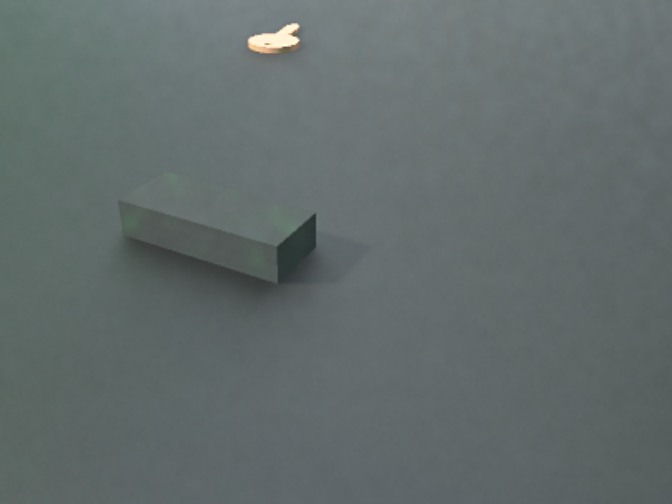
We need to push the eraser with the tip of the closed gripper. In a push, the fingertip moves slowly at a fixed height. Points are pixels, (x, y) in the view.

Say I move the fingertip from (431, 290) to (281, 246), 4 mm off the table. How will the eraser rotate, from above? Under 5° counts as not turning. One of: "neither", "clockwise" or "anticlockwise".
neither
